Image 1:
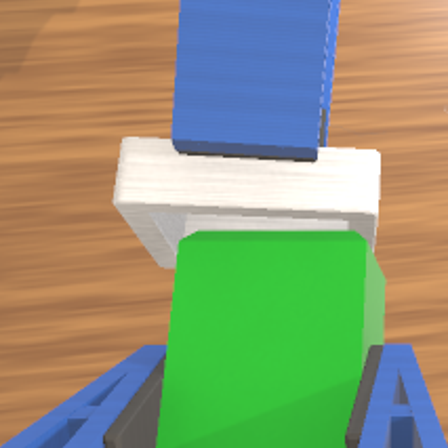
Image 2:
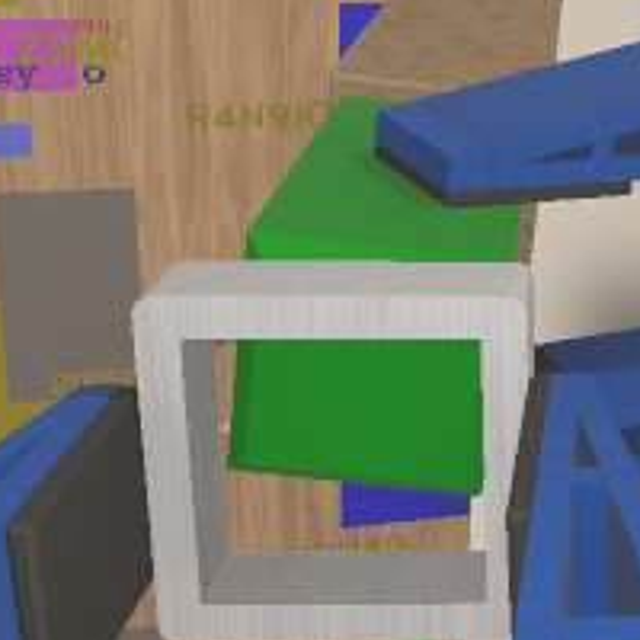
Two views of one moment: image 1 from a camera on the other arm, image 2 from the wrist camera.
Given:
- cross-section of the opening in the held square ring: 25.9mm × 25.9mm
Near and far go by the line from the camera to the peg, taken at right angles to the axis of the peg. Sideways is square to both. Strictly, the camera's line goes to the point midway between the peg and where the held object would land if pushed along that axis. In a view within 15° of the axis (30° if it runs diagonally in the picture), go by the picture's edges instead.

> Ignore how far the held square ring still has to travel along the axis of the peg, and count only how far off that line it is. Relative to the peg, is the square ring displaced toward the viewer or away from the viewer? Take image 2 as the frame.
Away from the viewer

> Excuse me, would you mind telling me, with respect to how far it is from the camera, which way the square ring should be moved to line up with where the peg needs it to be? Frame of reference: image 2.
Nearer the camera

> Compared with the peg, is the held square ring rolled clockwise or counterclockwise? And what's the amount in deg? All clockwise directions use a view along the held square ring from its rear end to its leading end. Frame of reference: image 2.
Counterclockwise, 8°

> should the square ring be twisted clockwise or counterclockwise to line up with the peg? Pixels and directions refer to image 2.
clockwise

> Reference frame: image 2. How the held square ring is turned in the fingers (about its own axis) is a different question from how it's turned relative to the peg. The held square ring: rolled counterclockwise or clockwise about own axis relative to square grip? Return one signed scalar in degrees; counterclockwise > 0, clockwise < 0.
-1

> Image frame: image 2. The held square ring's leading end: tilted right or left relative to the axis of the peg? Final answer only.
Right

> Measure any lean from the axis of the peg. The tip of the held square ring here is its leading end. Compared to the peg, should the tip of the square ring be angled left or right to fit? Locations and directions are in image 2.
Left.
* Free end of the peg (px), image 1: [292, 248]
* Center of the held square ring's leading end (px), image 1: [258, 243]
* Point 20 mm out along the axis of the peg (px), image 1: [301, 121]
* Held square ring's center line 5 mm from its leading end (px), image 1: [261, 210]
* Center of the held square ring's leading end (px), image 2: [357, 428]
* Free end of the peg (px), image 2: [364, 376]
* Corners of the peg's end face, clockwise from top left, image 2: [262, 259], [488, 286], [462, 486], [243, 463]
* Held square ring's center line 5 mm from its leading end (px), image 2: [346, 453]
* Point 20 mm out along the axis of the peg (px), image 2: [327, 483]
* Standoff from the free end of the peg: 0.08 cm
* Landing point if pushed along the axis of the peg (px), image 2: [358, 424]
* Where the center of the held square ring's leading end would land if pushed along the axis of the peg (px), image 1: [257, 248]
